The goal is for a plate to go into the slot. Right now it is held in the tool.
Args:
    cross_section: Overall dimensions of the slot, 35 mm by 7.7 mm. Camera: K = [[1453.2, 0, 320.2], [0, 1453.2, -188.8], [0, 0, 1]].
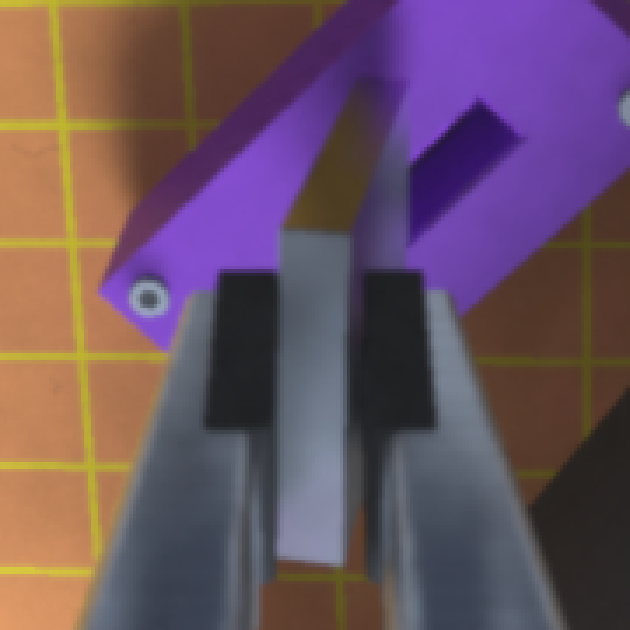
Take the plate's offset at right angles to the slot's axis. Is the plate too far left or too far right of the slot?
left
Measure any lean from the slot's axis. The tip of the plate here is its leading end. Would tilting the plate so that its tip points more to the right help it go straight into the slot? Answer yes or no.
no
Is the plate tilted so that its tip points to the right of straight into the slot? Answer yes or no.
yes
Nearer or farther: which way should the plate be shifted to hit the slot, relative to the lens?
Farther
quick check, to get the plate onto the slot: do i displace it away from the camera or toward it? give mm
away from the camera, 3 mm
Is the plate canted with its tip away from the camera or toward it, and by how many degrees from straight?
Tip away from the camera, 6°
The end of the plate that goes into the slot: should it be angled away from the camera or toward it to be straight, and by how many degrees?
Toward the camera, 6°
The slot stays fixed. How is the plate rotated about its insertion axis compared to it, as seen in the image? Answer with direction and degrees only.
counterclockwise 43 degrees
